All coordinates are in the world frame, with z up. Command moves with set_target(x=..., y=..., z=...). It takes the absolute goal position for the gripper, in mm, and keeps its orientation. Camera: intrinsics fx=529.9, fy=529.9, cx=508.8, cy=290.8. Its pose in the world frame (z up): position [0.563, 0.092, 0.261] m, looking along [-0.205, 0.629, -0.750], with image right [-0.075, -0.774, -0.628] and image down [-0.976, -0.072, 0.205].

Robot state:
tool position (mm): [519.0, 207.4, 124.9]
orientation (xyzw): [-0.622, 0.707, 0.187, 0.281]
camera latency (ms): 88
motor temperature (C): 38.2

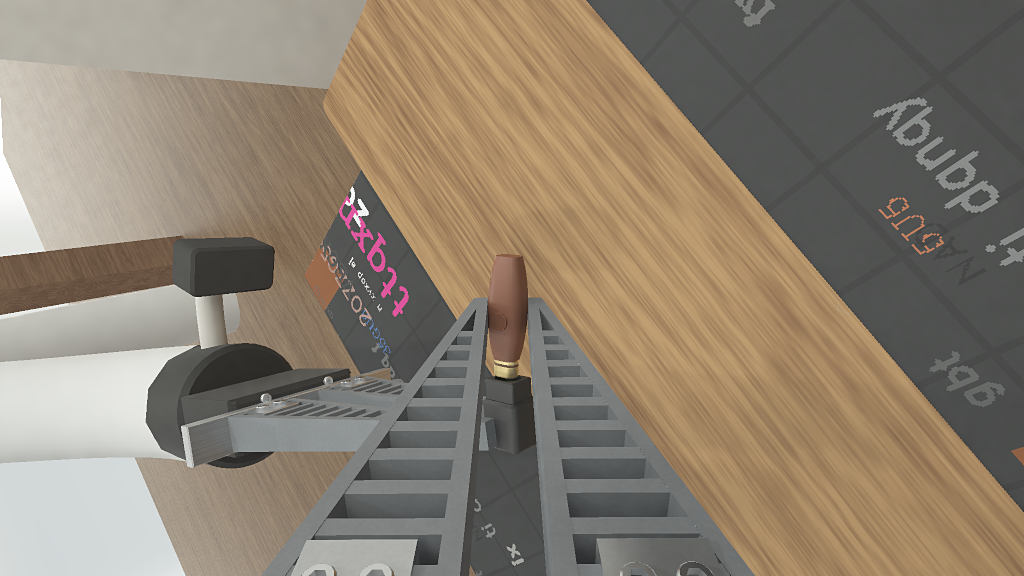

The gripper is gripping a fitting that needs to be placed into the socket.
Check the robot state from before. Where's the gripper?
[519.0, 207.4, 124.9]
